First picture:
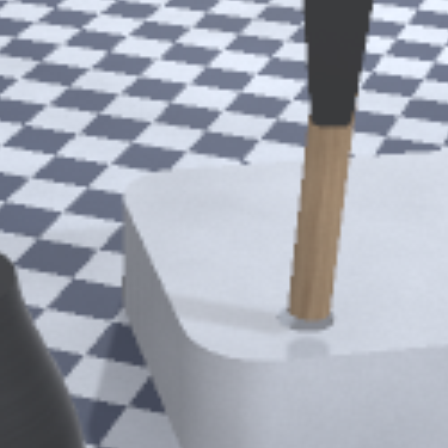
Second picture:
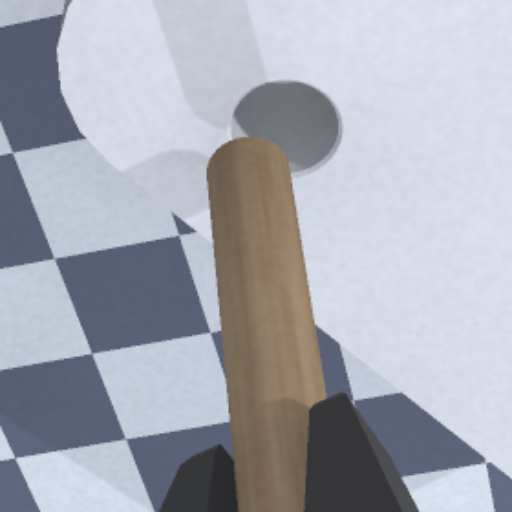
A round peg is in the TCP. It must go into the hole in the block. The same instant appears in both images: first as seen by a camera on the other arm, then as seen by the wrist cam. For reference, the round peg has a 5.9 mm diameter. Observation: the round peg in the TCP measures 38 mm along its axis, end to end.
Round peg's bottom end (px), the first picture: (308, 311)
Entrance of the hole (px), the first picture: (305, 317)
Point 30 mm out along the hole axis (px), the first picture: (321, 116)
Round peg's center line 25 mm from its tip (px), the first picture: (329, 138)
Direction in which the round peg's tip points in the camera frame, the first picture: [-0.07, 0.86, 0.51]
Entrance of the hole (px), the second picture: (284, 130)
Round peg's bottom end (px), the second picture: (248, 171)
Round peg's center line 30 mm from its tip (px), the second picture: (286, 470)
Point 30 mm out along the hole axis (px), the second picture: (294, 415)
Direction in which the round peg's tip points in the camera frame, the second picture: [-0.09, -0.69, 0.72]
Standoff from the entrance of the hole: 2.7 mm
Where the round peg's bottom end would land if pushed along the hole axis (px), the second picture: (248, 150)
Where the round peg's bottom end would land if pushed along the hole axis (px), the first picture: (307, 328)
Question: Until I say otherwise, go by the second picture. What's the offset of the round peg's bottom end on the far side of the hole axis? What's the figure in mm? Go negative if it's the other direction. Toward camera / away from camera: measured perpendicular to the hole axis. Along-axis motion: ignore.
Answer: 1.7
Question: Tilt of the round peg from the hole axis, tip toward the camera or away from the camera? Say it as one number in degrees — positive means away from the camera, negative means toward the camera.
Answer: 0
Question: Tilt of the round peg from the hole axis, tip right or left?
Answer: Left
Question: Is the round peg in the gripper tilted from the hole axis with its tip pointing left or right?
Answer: Left
